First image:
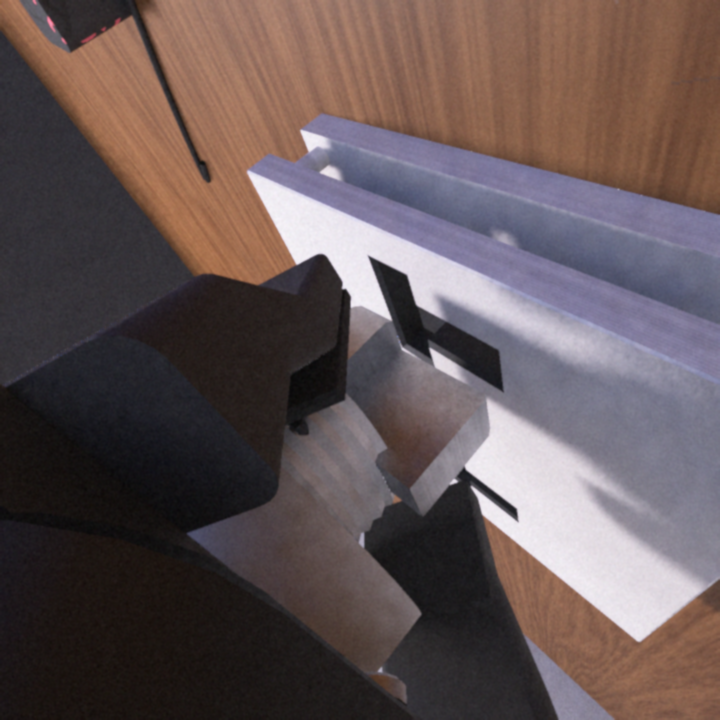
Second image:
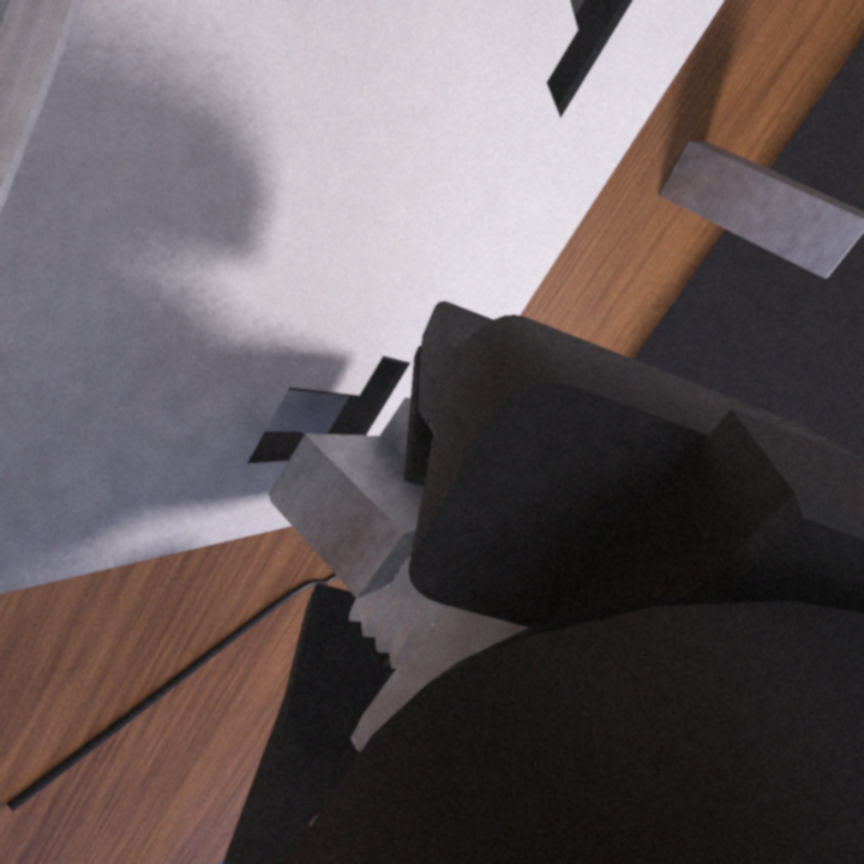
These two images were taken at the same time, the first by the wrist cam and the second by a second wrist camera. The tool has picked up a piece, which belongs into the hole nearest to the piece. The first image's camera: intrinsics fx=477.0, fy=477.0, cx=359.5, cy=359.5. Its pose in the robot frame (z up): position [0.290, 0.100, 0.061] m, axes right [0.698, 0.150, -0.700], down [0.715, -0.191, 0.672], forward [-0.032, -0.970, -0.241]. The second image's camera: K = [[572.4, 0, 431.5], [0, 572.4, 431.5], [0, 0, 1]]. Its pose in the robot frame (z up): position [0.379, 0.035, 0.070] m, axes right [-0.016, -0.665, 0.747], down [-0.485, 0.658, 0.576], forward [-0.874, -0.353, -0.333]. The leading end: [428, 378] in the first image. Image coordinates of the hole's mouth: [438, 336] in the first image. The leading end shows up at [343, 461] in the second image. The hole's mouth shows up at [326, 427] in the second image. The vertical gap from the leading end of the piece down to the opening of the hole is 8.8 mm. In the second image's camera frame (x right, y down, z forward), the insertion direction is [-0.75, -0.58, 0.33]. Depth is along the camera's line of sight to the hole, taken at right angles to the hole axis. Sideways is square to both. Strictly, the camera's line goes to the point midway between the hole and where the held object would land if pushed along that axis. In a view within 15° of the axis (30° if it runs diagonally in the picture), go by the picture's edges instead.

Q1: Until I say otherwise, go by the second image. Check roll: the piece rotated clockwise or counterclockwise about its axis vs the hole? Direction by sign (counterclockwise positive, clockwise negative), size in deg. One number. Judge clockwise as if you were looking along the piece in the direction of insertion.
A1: 1.4
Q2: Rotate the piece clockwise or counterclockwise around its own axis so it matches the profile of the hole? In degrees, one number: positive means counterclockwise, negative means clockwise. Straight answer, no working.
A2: -1.4
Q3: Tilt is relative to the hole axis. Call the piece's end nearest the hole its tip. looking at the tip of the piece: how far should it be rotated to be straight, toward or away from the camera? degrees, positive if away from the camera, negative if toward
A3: -2.2°
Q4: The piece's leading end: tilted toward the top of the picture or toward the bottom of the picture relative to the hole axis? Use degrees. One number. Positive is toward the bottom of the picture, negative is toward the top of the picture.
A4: -3.9
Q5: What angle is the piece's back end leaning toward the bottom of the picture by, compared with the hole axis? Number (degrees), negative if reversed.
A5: 3.9
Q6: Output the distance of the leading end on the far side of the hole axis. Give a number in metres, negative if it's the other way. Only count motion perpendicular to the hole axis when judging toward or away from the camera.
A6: -0.005
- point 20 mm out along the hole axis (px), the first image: [368, 406]
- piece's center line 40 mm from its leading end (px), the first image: [270, 550]
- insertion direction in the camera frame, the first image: [0.70, -0.67, 0.24]
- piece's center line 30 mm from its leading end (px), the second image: [483, 600]
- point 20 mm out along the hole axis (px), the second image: [413, 499]
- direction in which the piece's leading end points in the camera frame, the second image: [-0.69, -0.61, 0.38]
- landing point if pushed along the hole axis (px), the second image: [306, 429]
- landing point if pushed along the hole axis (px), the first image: [459, 347]
